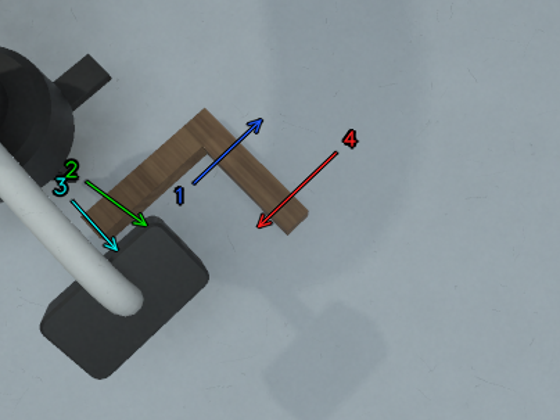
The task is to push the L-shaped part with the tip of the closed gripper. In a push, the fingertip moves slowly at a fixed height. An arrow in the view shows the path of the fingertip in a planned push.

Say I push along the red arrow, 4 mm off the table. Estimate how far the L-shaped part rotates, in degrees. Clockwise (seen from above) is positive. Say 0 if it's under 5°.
23
